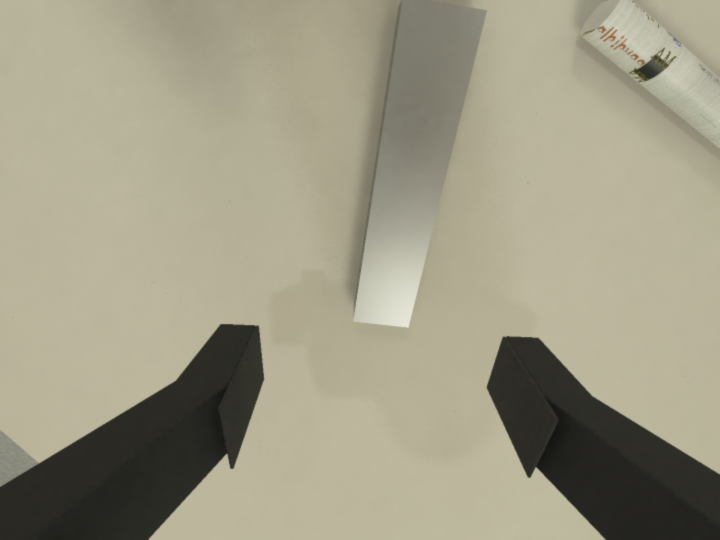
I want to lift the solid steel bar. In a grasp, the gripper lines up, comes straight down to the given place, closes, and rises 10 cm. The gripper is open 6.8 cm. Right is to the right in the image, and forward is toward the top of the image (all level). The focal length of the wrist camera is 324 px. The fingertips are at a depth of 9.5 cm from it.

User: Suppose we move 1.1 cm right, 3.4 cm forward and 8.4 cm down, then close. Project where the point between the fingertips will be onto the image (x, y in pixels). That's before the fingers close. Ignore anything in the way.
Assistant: (394, 181)

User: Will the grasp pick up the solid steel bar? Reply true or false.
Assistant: true

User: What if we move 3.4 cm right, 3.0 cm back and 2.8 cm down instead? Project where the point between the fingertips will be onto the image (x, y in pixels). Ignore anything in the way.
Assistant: (455, 366)

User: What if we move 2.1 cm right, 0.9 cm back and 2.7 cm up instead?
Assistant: (475, 471)

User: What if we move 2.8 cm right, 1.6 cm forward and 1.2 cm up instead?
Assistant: (503, 339)

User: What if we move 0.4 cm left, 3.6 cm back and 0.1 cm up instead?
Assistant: (365, 441)
